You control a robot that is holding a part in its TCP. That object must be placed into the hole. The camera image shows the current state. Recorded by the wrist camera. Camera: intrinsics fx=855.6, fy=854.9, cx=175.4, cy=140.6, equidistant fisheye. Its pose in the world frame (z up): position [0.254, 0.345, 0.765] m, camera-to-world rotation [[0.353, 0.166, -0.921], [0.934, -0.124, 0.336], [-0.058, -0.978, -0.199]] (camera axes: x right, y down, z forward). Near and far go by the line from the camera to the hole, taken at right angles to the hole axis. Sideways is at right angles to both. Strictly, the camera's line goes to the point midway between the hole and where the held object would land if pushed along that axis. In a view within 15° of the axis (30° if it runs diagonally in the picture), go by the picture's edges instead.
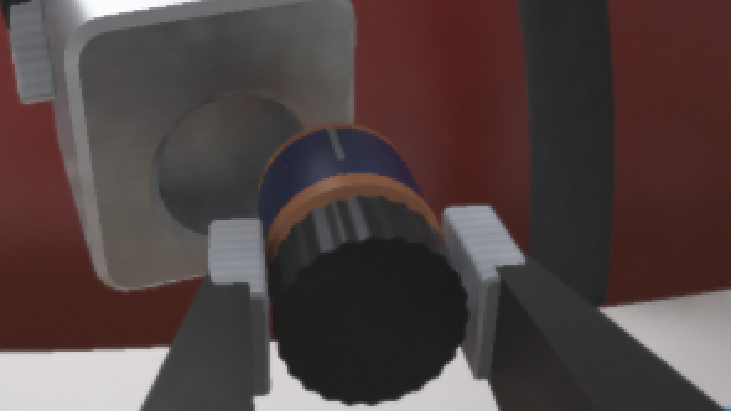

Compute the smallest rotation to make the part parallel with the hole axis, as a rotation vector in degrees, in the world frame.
[5, 7, 17]

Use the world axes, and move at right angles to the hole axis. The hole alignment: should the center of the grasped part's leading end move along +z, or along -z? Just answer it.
-z

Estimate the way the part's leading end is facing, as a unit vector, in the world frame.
[-0.90, 0.41, 0.13]

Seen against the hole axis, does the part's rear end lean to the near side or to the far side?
Near side

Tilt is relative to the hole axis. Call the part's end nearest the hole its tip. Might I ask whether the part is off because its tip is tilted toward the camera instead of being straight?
No

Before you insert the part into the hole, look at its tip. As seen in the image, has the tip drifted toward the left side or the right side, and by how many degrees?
The right side, 10 degrees

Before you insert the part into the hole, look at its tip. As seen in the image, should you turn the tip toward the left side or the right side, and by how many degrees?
The left side, 10 degrees

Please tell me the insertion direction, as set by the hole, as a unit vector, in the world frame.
[-0.96, 0.12, 0.27]
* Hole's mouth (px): [239, 174]
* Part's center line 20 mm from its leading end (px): [350, 246]
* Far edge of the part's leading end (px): [364, 240]
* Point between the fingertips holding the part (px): [352, 259]
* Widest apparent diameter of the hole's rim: 162 px
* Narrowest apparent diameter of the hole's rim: 134 px
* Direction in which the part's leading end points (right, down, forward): [0.06, -0.32, 0.94]
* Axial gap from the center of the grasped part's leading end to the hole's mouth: 11.8 mm
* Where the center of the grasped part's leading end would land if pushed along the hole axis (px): [306, 159]
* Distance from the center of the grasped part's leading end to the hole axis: 12.3 mm
